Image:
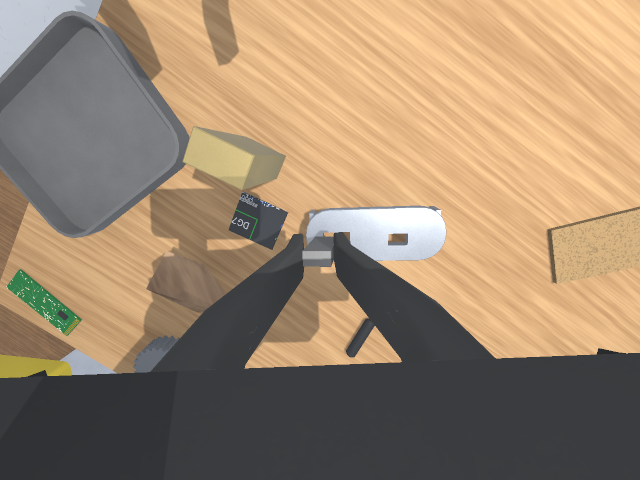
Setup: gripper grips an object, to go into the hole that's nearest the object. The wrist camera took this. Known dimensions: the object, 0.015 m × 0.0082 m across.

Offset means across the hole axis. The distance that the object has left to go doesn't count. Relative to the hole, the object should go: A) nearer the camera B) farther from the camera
A
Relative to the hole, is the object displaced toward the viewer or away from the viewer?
Away from the viewer
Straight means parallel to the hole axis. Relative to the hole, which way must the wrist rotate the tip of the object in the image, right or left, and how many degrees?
Left, 3 degrees
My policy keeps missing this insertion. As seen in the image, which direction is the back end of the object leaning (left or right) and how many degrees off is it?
Left, 3 degrees
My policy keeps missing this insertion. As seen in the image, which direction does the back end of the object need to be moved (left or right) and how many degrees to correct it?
Right, 3 degrees
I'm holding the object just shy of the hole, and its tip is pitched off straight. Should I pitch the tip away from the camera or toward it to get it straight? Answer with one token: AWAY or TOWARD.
TOWARD
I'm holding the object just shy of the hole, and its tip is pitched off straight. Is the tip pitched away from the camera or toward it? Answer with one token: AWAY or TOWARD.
AWAY
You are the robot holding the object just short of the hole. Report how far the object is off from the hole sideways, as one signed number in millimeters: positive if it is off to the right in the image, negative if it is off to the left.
-7 mm
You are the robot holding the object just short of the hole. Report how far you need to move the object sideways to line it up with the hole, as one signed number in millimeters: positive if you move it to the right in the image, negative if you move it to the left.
+7 mm
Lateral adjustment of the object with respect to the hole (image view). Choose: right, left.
Right
